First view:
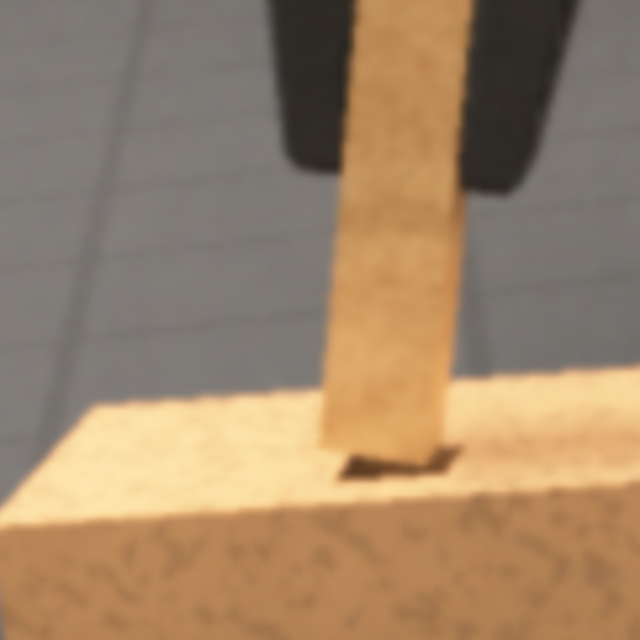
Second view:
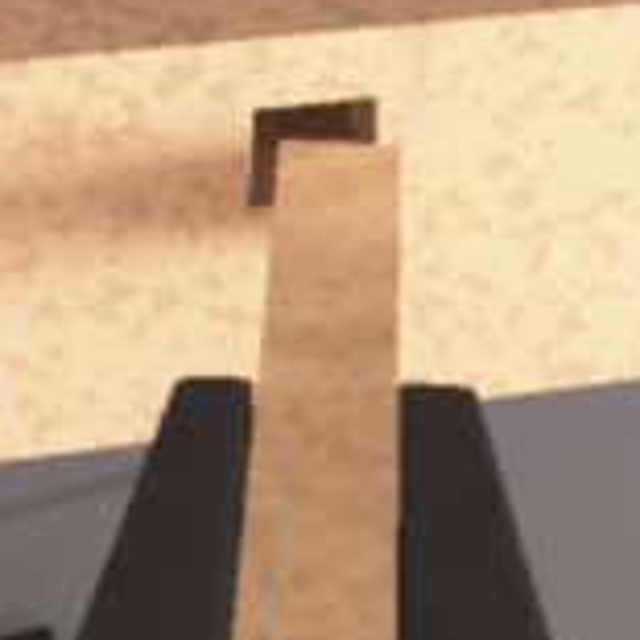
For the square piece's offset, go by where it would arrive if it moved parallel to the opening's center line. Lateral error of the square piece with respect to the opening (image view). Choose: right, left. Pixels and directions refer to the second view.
Right
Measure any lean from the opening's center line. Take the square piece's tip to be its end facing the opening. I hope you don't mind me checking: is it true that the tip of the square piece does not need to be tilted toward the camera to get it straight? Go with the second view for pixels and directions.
No
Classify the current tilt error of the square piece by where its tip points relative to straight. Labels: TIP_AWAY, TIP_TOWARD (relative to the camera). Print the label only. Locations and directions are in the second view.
TIP_AWAY
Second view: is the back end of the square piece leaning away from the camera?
no
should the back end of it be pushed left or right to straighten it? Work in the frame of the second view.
right
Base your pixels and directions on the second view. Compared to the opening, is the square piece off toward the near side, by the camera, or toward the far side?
Toward the far side, 2.5 mm.
